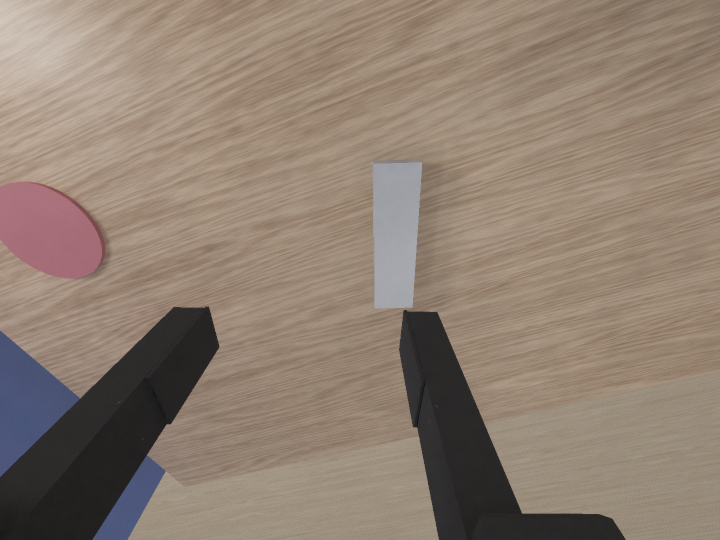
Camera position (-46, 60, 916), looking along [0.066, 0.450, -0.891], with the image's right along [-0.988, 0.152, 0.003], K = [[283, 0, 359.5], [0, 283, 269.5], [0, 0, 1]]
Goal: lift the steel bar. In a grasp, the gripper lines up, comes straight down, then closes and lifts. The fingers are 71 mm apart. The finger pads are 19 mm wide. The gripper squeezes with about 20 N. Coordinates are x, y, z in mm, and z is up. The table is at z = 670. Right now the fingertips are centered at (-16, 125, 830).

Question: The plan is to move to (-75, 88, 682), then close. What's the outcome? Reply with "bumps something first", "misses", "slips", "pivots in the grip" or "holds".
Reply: pivots in the grip

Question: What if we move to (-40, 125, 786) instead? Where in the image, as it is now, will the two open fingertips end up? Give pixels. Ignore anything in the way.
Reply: (298, 267) and (436, 270)

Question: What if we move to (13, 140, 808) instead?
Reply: (190, 329) and (338, 331)

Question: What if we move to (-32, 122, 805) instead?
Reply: (269, 282) and (427, 285)

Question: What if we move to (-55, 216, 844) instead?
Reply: (354, 487) and (503, 488)

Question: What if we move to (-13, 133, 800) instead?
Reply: (242, 300) and (388, 303)

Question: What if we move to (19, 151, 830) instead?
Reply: (158, 383) and (323, 386)

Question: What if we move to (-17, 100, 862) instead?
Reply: (118, 328) and (411, 333)

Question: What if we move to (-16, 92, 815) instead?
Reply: (199, 231) and (388, 235)
